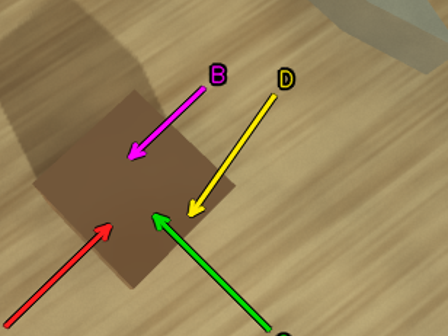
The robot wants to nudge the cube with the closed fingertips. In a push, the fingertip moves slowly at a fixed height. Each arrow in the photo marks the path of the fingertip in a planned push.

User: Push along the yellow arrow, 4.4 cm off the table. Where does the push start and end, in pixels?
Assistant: From (274, 96) to (190, 214)

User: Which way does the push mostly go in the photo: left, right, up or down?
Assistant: down

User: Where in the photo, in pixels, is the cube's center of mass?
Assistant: (131, 198)

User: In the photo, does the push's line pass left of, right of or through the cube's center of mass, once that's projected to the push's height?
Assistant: Right of it

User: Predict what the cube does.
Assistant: It slides, and turns clockwise by about 30° (seen from above).
